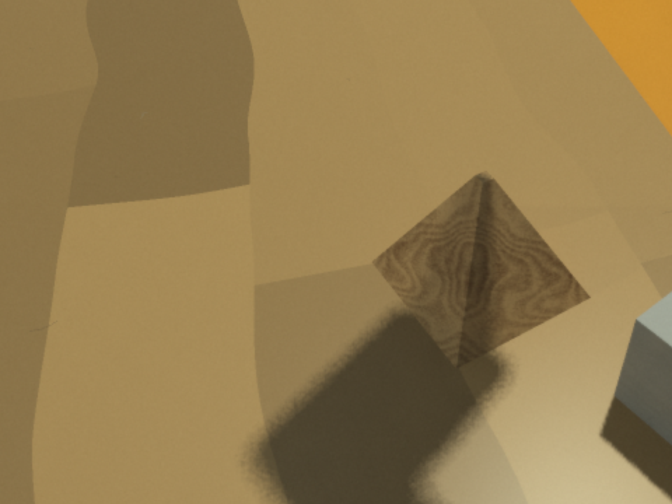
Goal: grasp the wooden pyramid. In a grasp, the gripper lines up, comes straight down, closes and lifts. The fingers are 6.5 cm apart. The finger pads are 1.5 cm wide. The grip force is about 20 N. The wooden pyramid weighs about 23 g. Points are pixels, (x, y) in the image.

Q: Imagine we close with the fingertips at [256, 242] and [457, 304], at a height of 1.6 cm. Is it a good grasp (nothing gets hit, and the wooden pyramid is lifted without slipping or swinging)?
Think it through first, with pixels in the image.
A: Way in: a finger hits the wooden pyramid at [469, 273].
Answer: No.
